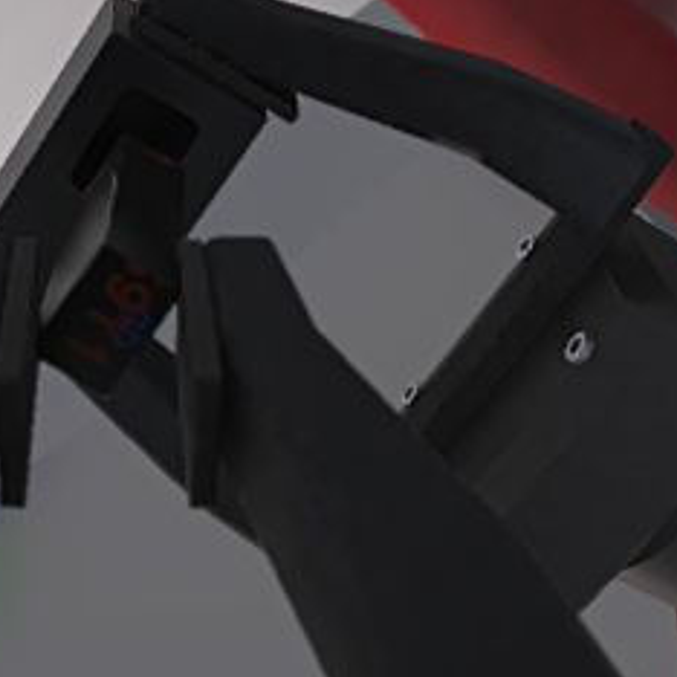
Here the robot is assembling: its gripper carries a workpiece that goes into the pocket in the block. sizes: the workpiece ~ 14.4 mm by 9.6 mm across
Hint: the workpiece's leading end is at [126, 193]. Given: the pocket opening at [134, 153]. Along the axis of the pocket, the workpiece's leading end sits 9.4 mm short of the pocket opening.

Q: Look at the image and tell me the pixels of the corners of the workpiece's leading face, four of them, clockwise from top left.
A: [124, 130], [186, 168], [128, 254], [67, 217]
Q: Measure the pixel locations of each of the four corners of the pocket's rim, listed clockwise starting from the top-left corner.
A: [128, 82], [205, 125], [140, 222], [64, 181]
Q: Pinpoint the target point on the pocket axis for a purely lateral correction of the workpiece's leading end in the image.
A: [134, 181]
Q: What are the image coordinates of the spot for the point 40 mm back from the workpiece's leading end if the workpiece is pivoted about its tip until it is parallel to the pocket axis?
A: [127, 353]
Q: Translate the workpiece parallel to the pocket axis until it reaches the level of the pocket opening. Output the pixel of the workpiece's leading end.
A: [126, 164]
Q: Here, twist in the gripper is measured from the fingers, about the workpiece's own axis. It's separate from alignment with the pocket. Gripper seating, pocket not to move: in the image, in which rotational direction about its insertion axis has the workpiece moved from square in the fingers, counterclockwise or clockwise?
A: Clockwise
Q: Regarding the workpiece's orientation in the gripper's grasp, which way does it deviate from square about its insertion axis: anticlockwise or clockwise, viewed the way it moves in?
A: Clockwise
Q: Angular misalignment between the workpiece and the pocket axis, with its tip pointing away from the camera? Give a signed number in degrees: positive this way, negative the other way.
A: 8
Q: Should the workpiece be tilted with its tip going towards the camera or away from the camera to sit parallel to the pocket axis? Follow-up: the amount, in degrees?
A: Towards, 8°
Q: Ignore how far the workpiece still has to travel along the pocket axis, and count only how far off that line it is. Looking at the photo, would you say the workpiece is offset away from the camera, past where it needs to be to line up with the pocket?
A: Yes
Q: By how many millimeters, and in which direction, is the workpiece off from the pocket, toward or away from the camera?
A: 1.7 mm away from the camera
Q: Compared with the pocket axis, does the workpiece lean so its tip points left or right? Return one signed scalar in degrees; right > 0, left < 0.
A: 3
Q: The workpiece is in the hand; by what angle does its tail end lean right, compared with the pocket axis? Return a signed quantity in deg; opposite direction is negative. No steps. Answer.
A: -3
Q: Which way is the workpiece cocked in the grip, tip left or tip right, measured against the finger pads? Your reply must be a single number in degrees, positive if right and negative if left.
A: 3
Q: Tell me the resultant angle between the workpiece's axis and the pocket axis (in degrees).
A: 8°
